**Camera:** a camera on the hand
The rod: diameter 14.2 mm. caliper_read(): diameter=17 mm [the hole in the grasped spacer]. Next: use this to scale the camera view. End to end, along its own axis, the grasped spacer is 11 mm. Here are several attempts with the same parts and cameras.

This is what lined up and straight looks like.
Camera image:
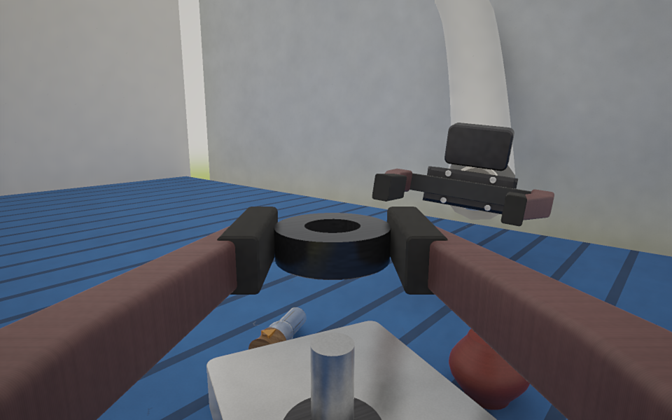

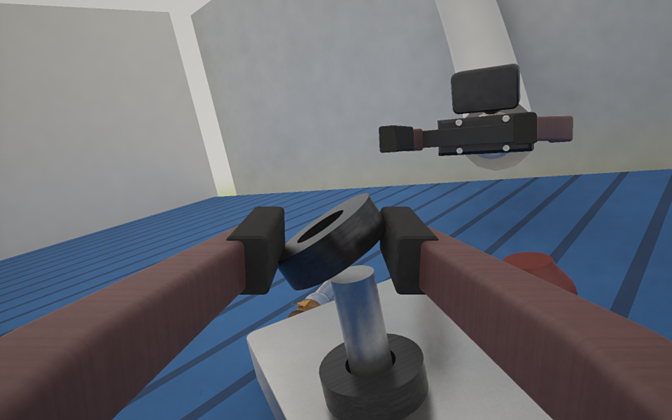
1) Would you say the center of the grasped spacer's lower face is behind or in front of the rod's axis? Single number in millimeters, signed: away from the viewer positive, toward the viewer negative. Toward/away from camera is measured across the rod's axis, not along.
-3.6

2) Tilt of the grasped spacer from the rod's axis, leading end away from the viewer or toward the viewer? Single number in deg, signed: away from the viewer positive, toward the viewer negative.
-2
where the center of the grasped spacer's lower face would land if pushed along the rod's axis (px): (345, 279)
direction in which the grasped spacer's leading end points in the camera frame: [0.56, 0.82, 0.13]

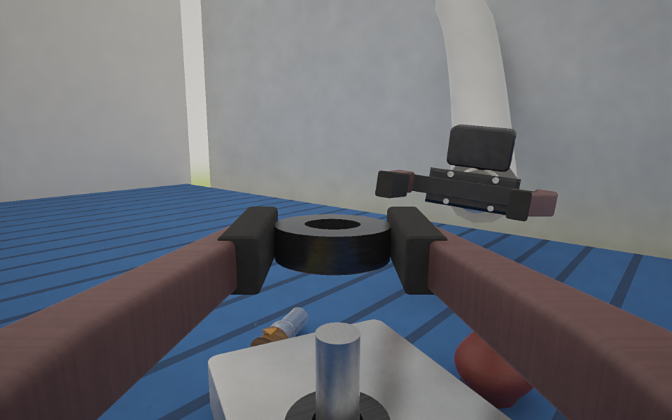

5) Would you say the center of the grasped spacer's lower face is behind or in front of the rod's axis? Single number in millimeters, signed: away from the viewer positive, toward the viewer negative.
+0.7

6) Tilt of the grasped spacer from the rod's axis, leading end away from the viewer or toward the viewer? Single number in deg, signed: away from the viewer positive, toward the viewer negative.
-2
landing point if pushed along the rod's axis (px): (332, 331)
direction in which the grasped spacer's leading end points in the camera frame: [-0.01, 0.99, 0.14]

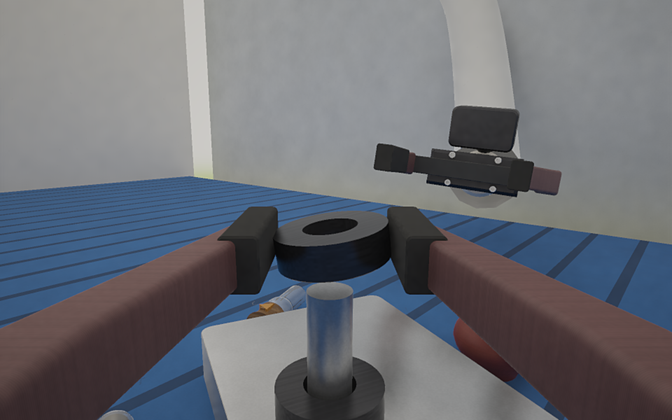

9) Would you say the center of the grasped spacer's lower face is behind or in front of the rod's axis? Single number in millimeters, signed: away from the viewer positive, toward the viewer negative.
+3.0

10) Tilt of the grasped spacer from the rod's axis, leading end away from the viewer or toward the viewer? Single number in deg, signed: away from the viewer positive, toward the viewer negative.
+3
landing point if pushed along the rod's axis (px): (334, 286)
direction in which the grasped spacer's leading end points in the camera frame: [0.13, 0.97, 0.22]

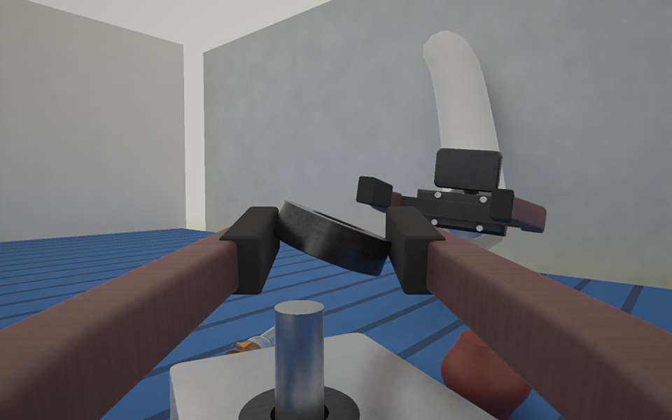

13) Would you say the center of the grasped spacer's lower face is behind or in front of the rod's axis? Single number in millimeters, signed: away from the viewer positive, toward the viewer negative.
+6.6

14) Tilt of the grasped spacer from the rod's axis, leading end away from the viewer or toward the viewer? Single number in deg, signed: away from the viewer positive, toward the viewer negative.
-1
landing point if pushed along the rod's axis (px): (326, 300)
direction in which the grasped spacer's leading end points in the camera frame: [-0.37, 0.93, 0.01]

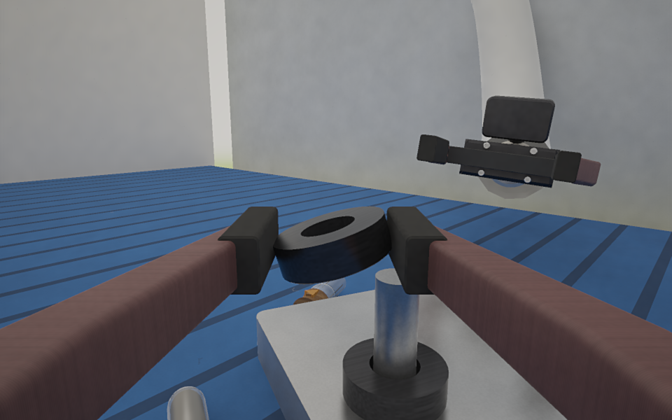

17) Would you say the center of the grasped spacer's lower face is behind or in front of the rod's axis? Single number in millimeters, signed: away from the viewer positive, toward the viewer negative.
-5.4
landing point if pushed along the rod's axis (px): (337, 280)
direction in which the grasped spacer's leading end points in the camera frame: [0.28, 0.94, 0.20]

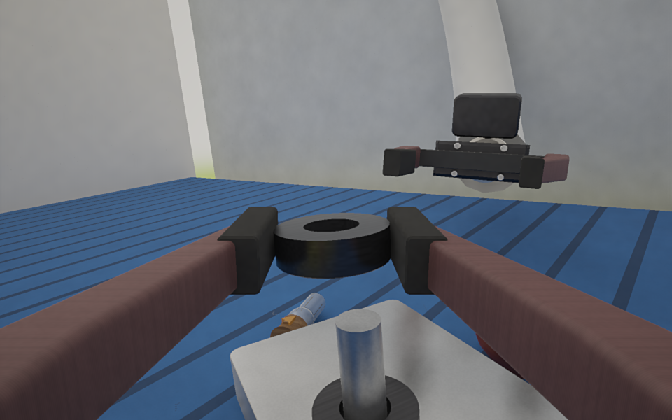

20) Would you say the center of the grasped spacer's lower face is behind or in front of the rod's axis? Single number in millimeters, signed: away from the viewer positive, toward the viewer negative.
+3.1

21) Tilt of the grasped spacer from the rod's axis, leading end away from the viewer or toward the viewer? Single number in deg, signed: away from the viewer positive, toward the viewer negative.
-2
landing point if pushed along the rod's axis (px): (338, 316)
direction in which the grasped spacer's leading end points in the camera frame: [0.06, 0.98, 0.18]

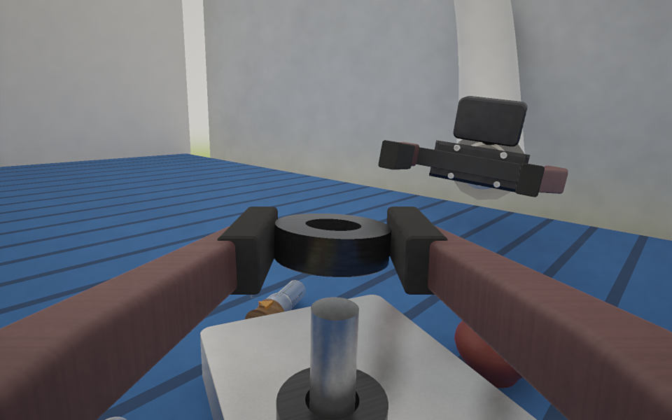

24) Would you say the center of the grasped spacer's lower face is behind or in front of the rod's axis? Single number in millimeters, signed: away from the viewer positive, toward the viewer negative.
+7.8

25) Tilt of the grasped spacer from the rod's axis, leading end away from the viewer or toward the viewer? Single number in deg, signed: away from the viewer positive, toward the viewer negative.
-4
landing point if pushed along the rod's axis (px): (330, 296)
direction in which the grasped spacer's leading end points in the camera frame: [-0.06, 0.98, 0.16]
